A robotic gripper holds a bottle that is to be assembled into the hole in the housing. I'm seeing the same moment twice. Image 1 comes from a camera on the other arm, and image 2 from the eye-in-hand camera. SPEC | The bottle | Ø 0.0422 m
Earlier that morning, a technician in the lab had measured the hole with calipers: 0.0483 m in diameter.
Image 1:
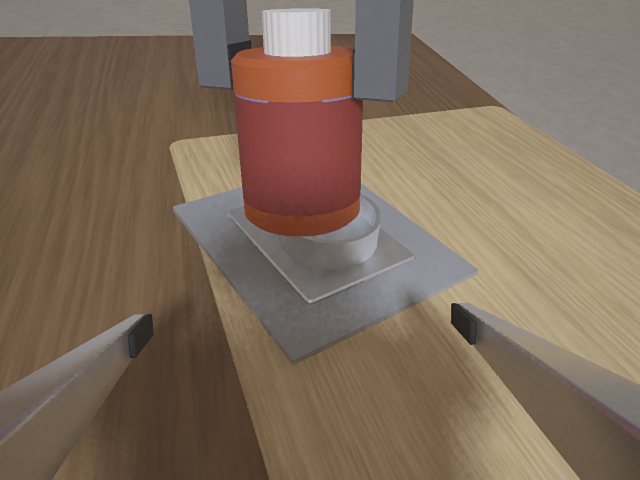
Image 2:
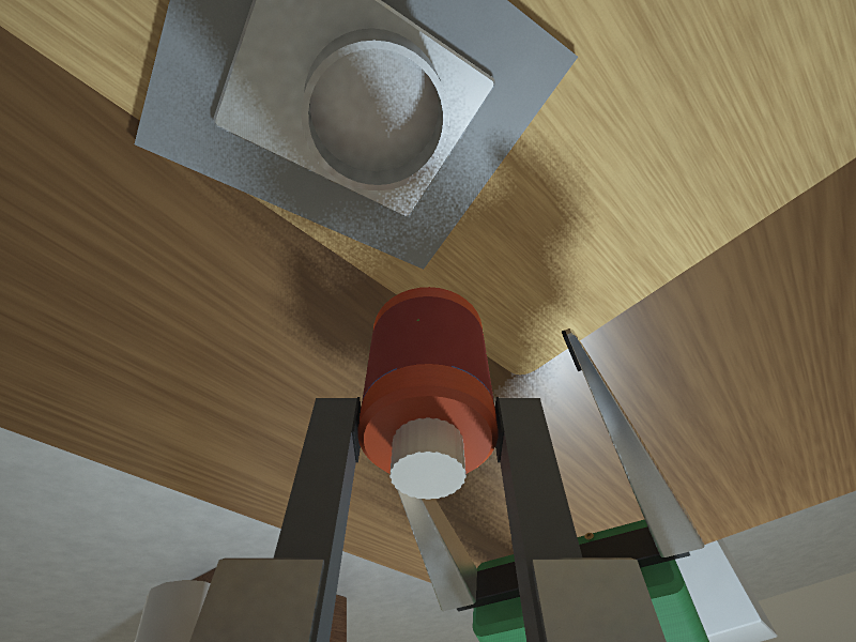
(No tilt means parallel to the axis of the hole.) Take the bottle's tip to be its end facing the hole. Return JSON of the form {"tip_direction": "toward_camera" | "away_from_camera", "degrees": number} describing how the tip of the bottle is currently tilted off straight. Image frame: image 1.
{"tip_direction": "toward_camera", "degrees": 10}
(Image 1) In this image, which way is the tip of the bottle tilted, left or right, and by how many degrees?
Right, 4 degrees
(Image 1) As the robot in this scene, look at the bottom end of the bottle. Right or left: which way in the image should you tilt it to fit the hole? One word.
left
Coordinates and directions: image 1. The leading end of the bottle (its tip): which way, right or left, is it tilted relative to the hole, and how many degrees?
Right, 4°
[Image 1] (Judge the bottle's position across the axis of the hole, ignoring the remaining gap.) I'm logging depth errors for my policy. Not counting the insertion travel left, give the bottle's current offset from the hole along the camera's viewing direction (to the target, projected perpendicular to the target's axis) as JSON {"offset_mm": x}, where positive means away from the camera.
{"offset_mm": -65.1}
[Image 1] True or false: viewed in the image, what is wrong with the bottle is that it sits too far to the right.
False
